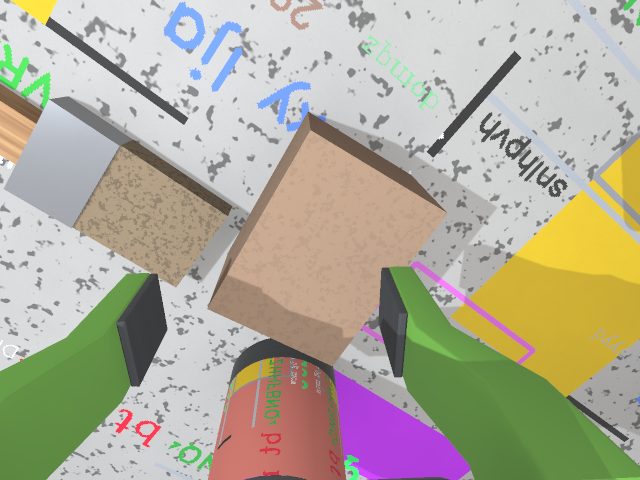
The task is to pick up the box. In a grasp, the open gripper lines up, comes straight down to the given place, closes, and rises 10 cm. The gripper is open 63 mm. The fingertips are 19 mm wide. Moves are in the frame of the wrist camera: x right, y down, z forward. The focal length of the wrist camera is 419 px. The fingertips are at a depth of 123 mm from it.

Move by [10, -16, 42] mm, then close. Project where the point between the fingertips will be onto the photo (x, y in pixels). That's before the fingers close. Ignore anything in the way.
[308, 243]

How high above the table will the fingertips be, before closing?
15 mm

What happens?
A finger hits the box on the way in.

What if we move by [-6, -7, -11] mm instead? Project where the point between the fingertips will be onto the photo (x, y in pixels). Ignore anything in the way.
[244, 279]

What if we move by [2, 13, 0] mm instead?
[278, 342]

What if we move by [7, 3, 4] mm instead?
[298, 305]
